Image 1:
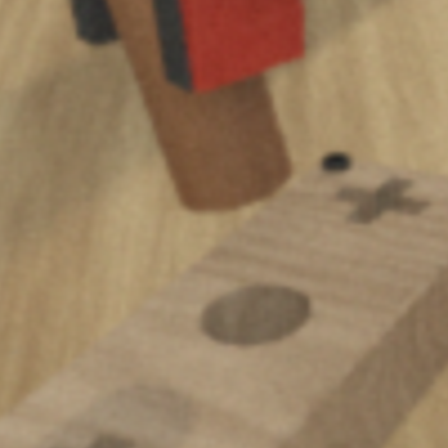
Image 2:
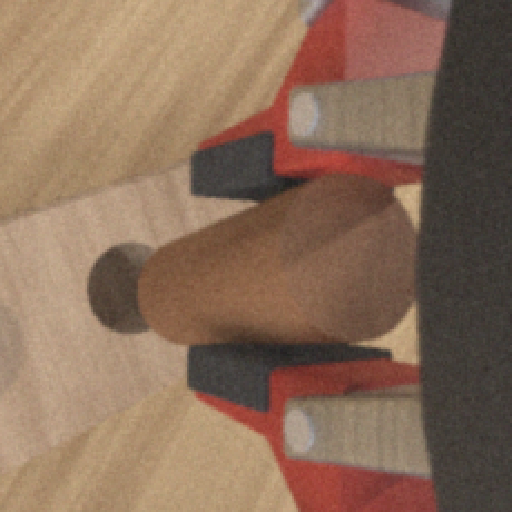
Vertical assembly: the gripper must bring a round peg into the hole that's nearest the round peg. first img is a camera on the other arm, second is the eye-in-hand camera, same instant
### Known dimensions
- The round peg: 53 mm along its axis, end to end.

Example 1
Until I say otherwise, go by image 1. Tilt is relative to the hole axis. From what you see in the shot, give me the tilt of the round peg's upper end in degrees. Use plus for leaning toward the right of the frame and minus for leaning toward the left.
-9°

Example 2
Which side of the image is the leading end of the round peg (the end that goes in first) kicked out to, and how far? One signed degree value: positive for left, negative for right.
-9°

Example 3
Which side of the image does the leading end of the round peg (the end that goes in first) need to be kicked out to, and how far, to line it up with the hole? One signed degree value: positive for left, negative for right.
9°
